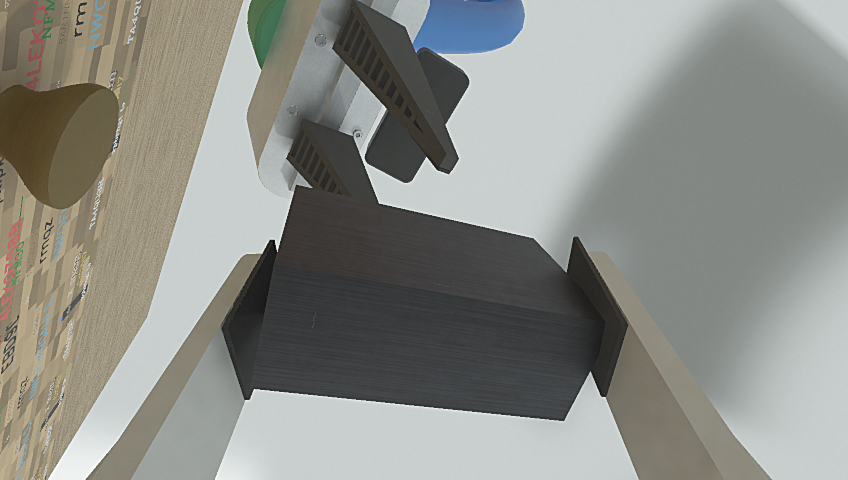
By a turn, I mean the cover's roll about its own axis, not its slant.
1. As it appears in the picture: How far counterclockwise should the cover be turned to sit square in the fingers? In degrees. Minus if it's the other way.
17.4

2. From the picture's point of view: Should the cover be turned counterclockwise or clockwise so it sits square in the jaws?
counterclockwise

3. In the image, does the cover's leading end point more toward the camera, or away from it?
away
